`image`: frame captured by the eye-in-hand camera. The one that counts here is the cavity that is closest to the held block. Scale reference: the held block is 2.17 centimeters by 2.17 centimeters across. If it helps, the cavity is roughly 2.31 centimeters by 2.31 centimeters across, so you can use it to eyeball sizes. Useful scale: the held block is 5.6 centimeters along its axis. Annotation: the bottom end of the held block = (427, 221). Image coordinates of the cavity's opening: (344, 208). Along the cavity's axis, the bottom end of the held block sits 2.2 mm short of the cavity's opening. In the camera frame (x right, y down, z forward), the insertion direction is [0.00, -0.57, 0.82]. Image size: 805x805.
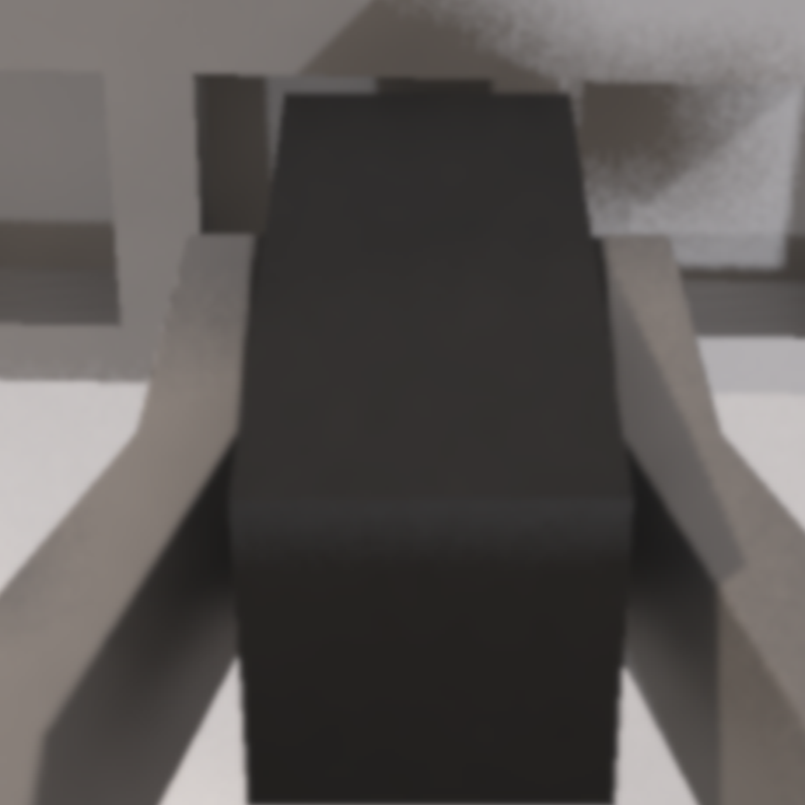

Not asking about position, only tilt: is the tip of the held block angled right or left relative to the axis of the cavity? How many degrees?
0°
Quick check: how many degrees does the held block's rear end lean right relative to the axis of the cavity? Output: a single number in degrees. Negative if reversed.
0
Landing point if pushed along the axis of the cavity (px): (427, 208)
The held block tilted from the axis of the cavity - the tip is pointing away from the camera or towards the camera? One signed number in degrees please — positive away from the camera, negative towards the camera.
4
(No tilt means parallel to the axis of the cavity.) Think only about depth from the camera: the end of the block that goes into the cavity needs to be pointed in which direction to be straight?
Toward the camera
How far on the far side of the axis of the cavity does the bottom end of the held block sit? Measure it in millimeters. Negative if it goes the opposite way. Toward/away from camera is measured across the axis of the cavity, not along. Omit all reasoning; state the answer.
-0.3
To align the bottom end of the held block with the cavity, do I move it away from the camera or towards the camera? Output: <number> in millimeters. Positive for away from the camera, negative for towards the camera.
0.3
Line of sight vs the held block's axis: 26°
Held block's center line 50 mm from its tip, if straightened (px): (426, 642)
